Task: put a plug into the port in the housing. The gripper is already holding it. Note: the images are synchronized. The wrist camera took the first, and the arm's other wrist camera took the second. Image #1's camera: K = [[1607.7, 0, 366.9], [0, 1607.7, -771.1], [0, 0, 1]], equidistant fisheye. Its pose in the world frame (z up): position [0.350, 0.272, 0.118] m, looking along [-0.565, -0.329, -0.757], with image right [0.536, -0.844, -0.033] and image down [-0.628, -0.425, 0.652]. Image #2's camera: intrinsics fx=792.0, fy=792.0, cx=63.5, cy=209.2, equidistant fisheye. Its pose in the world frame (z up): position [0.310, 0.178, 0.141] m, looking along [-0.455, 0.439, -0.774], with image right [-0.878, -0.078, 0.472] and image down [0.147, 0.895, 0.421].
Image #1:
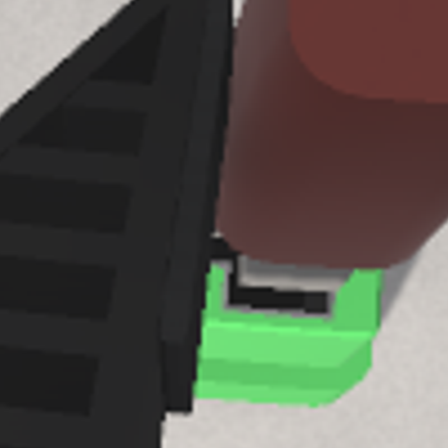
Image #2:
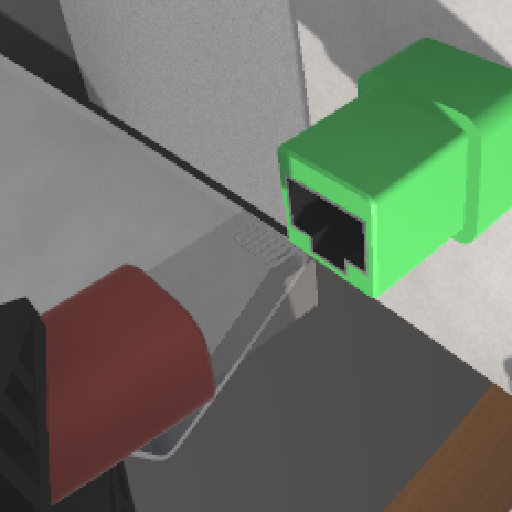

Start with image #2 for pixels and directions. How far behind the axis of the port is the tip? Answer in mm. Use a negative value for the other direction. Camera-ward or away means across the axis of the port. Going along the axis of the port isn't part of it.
0
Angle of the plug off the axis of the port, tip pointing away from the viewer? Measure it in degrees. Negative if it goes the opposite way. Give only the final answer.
0
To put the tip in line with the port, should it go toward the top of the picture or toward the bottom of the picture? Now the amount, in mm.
0 mm
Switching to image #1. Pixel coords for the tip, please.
(292,211)
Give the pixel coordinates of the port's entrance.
(282,232)
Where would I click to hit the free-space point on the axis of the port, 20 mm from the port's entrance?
(321,163)
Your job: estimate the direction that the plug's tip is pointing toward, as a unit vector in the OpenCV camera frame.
[-0.16, 0.74, 0.65]
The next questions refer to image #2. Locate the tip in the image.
(281,255)
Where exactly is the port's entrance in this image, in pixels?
(325,223)
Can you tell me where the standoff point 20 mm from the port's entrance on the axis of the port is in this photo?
(185,319)
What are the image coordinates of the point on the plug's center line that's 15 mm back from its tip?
(172,328)
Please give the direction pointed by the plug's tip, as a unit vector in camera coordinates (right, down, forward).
[0.84, -0.48, 0.25]
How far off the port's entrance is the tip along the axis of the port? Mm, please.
7 mm
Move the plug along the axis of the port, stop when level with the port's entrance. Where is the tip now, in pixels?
(325,224)
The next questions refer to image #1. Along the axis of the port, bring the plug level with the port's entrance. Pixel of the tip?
(280,231)
